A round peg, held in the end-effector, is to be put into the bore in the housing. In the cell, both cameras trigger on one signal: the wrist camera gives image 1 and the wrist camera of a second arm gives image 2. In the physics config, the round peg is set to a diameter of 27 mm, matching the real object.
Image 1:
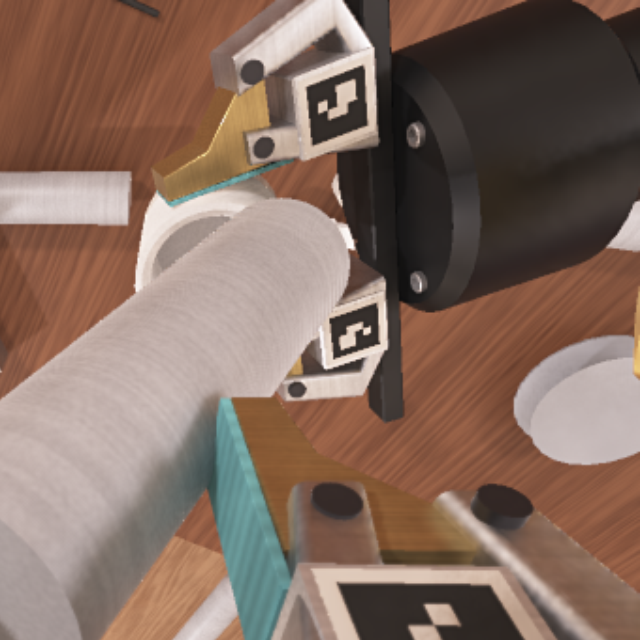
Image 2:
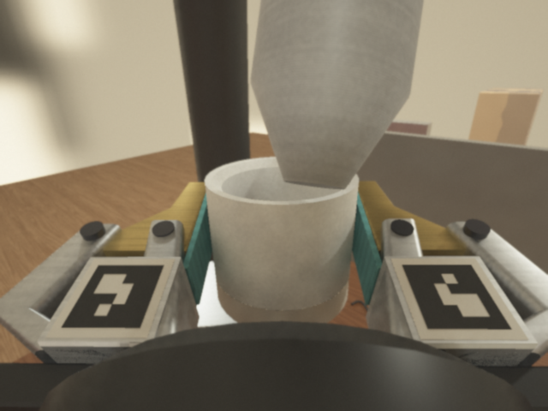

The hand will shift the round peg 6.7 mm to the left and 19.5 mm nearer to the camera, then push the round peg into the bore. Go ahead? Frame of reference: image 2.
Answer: Not yet. That move goes the wrong way. Tilt the round peg's back end 7° to the left and 22° nearer to the camera, pivoting on its tip. Shift the round peg 6.7 mm to the left and 19.5 mm further from the camera. Then slide it straight in.
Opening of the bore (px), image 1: [212, 280]
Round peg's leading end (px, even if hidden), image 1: [301, 242]
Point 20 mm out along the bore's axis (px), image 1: [214, 320]
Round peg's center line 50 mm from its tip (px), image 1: [212, 335]
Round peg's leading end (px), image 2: [314, 185]
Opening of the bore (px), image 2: [281, 175]
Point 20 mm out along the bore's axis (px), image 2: [280, 86]
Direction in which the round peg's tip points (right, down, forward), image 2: [-0.13, 0.99, 0.02]
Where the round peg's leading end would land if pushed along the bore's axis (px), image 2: [313, 207]
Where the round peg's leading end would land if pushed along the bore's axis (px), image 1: [298, 235]
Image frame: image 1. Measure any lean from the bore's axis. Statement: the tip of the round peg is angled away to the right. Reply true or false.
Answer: true
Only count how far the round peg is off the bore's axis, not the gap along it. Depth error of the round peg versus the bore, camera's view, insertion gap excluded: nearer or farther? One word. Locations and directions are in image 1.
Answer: nearer
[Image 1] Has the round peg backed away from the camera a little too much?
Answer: No
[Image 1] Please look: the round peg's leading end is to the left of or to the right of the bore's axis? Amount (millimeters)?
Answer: Right, 19.8 mm
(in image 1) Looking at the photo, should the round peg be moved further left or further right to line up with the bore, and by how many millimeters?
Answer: Further left, 19.8 mm
